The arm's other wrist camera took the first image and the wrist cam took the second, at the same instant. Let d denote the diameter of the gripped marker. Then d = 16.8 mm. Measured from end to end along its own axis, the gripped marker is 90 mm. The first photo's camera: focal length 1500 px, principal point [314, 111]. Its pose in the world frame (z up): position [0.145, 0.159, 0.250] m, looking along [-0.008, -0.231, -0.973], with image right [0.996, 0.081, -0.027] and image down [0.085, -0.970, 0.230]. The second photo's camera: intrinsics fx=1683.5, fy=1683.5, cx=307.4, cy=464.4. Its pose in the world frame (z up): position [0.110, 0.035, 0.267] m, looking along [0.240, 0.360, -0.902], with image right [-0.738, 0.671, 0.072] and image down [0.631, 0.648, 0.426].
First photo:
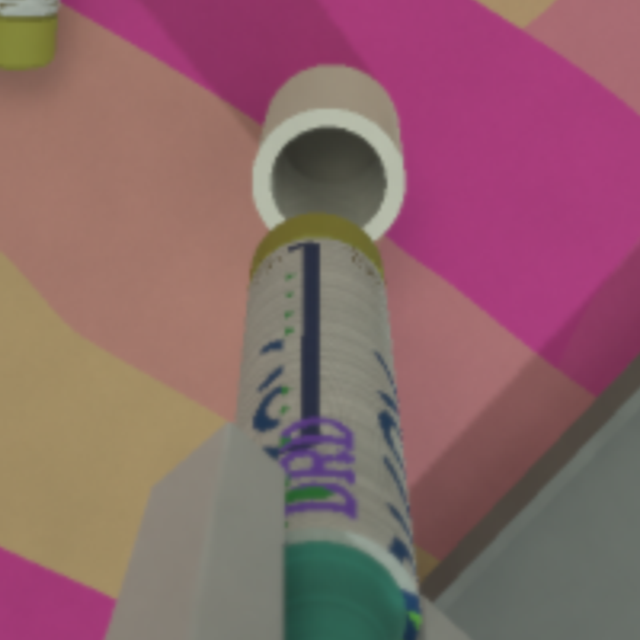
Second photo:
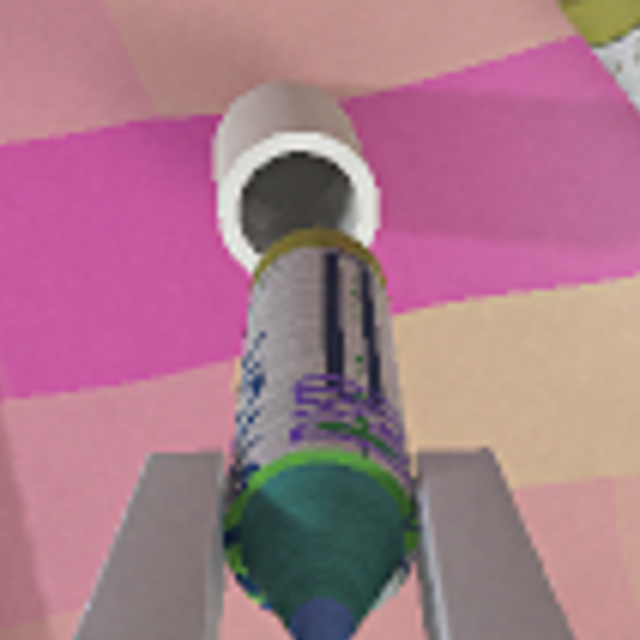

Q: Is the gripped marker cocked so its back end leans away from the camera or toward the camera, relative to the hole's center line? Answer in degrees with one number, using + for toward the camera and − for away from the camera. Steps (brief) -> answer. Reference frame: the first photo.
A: If it were straight, the gripped marker would be seen about 19° from end-on
It's seen about 24° from end-on
Its back end leans 24 - 19 = 5° away from the camera, so its leading end points toward the camera
Final answer: -5

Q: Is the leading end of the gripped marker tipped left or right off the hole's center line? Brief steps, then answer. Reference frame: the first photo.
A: Leading end at [316, 271]
50 mm back along its center line: [317, 486]
If it were straight, that would be at [303, 449]
The difference has a component of 16.9 px right
At about 10.64 px/mm, that's 16.9 / 10.64 = 1.6 mm
Its back end leans asin(1.6 / 50) = 2° that way, so its leading end points left
Final answer: Left

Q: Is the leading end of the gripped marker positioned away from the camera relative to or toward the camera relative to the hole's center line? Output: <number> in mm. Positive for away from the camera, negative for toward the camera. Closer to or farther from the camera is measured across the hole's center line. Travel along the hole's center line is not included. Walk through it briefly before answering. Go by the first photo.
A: The first photo: leading end at [316, 271], hole at [328, 182]
The second photo: leading end at [318, 291], hole at [298, 211]
Let g be the gap along the axis, d the offset away from the first photo's camera, and s the offset to the right in the first photo
s ≈ -0.7 mm
In the first photo it looks 11.3 mm out along the axis: 0.28 g + 0.96 d + 0.01 s = 11.3
In the second photo it looks 10.1 mm out along the axis: 0.29 g - 0.82 d + 0.49 s = 10.1
Solving: g = 38.0 mm, d = 0.7 mm
Final answer: 0.7

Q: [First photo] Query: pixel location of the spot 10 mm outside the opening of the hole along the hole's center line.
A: [327, 202]

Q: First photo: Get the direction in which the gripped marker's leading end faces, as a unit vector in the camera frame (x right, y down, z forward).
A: [0.00, -0.30, 0.95]

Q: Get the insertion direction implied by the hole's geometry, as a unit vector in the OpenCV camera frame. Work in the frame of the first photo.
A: [0.03, -0.23, 0.97]

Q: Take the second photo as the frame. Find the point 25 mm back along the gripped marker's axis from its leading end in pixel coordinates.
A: [319, 360]

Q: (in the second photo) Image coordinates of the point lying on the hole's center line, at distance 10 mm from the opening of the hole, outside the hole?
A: [303, 232]

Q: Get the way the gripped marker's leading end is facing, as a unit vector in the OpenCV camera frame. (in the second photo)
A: [0.00, -0.40, 0.92]

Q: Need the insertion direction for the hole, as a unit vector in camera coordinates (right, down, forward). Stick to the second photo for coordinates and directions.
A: [-0.07, -0.43, 0.90]

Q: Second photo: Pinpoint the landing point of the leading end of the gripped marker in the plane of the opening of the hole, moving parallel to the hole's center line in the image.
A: [298, 203]

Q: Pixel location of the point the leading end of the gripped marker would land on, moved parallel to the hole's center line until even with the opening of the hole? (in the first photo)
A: [323, 188]
